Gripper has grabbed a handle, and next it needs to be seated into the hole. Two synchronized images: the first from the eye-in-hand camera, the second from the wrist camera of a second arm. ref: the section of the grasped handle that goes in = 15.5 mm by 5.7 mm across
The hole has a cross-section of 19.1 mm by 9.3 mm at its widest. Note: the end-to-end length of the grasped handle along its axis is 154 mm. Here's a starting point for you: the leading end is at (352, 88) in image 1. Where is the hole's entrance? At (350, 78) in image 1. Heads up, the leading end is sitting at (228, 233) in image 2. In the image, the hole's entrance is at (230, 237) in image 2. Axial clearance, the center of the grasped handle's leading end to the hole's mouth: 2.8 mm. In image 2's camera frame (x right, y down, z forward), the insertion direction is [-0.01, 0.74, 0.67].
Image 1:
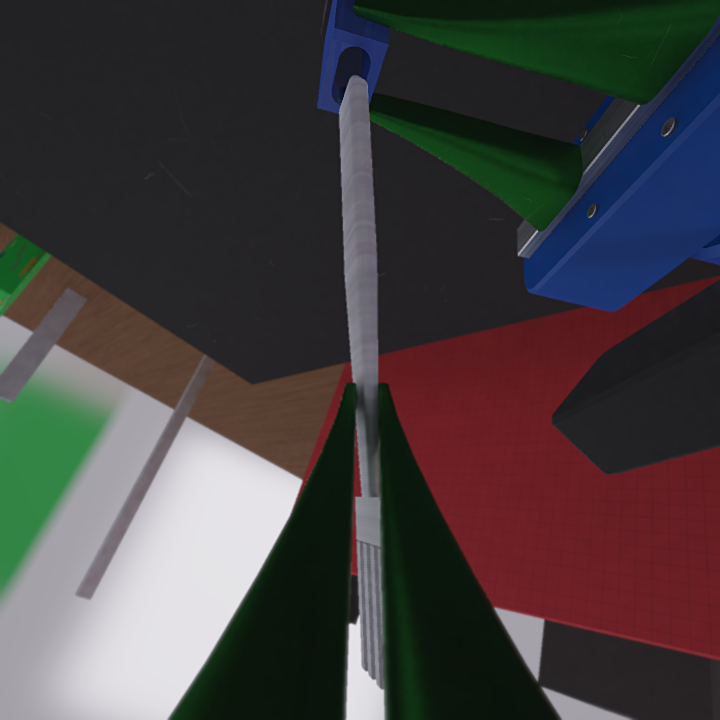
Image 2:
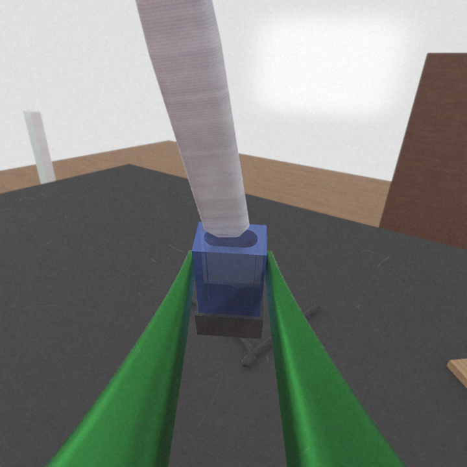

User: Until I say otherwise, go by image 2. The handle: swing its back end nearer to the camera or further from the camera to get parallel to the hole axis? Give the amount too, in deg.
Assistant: 6 degrees further
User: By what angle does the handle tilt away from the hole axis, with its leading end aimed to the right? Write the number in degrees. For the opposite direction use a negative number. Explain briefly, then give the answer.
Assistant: Leading end at (228, 233)
50 mm back along its center line: (193, 87)
If it were straight, that would be at (227, 75)
The difference has a component of 33.0 px to the left
At about 4.36 px/mm, that's 33.0 / 4.36 = 7.6 mm
Its back end leans asin(7.6 / 50) = 9° that way, so its leading end points to the right
=> 9
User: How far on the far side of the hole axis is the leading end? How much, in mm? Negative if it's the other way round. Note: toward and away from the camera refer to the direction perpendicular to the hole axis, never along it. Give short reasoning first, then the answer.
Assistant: Image 2: leading end at (228, 233), hole at (230, 237)
Image 1: leading end at (352, 88), hole at (350, 78)
Let g be the gap along the axis, d the offset away from image 2's camera, and s the offset to the right in image 2
s ≈ -0.9 mm
In image 2 it looks 1.4 mm out along the axis: 0.73 g + 0.68 d = 1.4
In image 1 it looks 0.8 mm across the axis (right is positive): -1.0 d + 0.09 s = 0.8
Solving: g = 2.7 mm, d = -0.9 mm
=> -0.9
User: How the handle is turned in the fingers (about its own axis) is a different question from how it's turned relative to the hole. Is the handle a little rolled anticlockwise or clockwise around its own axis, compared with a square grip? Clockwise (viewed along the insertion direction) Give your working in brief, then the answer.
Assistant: Across its leading end, its midline runs from (215, 233) to (241, 233)
Square in the fingers, that would run from (215, 236) to (241, 230)
So it's rolled about 17° clockwise
=> clockwise
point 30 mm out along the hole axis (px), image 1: (344, 151)
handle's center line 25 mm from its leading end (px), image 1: (355, 160)
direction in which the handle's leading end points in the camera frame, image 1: [-0.04, -0.97, 0.26]
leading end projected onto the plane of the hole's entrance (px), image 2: (228, 239)
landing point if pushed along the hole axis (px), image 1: (353, 81)
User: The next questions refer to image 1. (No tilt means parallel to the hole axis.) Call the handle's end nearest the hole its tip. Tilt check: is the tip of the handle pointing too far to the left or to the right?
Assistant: left
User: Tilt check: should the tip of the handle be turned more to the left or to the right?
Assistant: right
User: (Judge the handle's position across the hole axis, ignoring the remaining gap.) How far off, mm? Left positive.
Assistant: -0.8 mm
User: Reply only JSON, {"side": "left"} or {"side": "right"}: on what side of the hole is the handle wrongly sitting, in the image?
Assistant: {"side": "right"}
